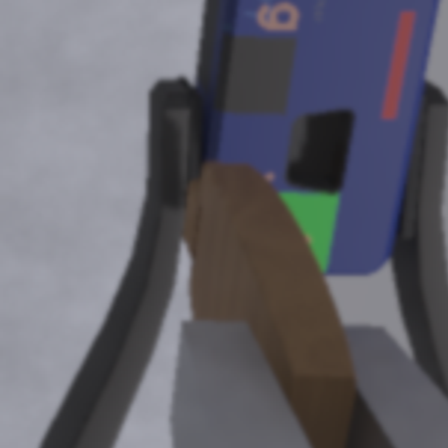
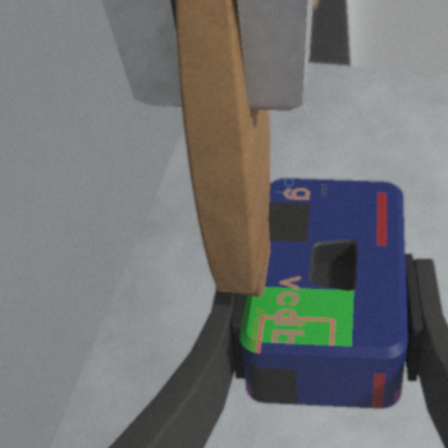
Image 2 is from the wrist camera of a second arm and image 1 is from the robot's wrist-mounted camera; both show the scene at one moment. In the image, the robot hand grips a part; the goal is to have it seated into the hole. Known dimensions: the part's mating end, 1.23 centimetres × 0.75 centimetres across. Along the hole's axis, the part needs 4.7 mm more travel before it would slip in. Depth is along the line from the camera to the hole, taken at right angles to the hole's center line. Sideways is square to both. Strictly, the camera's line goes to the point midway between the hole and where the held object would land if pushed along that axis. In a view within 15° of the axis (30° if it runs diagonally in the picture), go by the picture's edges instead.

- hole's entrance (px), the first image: (318, 151)
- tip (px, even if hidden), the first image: (211, 210)
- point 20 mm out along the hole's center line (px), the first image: (357, 213)
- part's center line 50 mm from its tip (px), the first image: (294, 412)
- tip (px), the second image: (246, 271)
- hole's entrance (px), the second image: (333, 263)
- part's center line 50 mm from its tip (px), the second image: (220, 11)
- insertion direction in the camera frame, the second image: [0.00, 0.74, 0.68]
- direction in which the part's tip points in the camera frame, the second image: [0.00, 0.74, 0.68]
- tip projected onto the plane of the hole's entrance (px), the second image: (247, 289)
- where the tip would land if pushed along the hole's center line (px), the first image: (205, 196)
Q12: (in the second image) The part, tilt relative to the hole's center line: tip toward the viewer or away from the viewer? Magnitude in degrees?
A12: 0 degrees
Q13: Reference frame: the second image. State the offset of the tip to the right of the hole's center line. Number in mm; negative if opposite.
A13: -16
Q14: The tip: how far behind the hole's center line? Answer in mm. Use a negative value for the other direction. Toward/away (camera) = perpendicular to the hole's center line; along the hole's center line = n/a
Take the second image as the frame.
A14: -6
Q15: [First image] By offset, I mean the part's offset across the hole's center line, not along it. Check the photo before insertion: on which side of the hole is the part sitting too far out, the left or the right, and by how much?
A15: The left, 17 mm
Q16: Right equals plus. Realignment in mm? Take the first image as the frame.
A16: 17 mm
